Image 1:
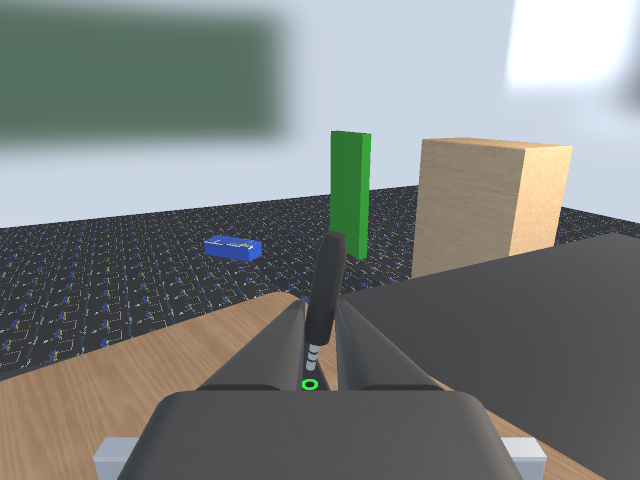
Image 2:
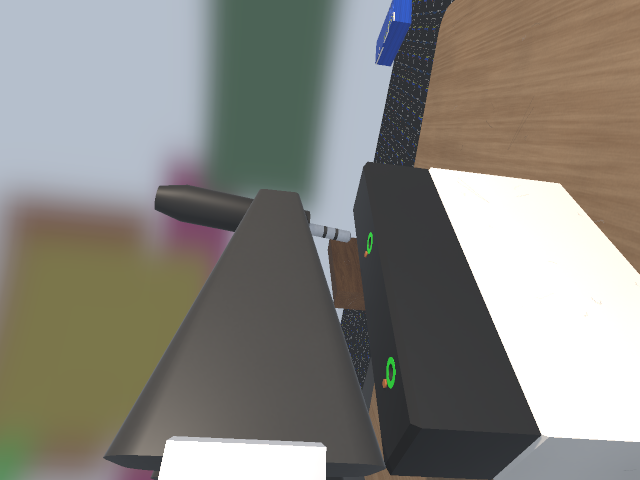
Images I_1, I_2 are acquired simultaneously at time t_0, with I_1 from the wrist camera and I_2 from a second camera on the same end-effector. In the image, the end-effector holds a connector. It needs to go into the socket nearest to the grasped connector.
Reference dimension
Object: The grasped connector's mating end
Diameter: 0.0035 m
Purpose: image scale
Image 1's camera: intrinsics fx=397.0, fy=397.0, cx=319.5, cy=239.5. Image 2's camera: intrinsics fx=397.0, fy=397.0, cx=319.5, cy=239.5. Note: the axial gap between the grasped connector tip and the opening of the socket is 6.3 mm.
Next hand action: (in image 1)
Swing the connector's rear end 10 degrees left, pivoting on its leading end. Shift the connector 1 mm toward the camera. Then slide it straight in.
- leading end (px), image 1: [310, 368]
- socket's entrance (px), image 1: [309, 384]
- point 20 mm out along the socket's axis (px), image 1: [309, 339]
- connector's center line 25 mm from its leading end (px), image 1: [321, 312]
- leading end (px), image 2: [349, 237]
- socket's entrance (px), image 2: [369, 243]
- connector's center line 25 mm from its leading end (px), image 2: [268, 220]
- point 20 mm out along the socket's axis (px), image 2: [304, 236]
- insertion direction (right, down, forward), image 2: [0.99, 0.10, 0.10]
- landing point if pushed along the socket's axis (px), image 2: [369, 239]
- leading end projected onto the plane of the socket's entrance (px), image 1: [310, 382]
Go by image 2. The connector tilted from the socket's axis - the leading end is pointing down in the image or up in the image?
down
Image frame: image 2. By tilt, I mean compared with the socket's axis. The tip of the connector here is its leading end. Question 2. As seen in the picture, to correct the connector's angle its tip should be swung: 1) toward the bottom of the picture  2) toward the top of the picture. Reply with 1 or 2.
2
